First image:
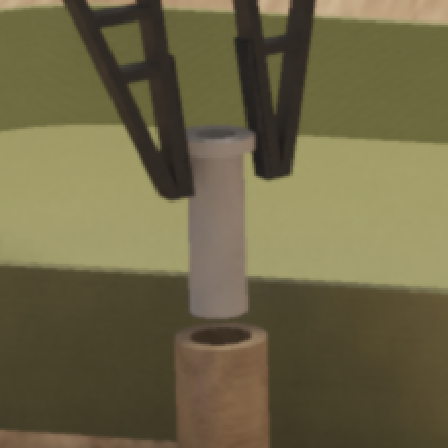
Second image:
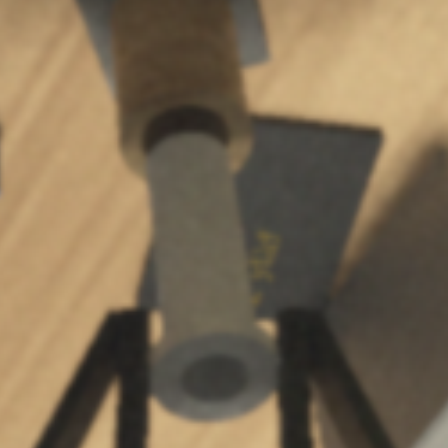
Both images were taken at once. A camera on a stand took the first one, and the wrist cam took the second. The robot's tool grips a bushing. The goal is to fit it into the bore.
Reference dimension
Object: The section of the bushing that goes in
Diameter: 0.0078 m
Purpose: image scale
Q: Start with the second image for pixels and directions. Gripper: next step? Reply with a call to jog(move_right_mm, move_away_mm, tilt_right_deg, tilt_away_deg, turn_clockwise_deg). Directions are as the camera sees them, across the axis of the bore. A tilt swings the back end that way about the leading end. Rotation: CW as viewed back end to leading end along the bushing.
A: jog(0.1, 0.2, 0, 0, 0)
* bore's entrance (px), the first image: (220, 336)
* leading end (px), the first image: (218, 310)
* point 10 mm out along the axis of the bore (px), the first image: (218, 267)
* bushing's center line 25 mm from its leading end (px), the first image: (215, 136)
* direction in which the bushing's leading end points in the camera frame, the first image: [-0.04, 0.96, 0.27]
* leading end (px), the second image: (188, 165)
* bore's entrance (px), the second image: (186, 139)
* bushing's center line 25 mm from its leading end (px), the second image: (215, 375)
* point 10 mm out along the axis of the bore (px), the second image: (195, 213)
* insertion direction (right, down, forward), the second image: [-0.09, -0.58, 0.81]
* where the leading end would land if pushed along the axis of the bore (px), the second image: (184, 138)
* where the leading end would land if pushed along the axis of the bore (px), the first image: (219, 336)
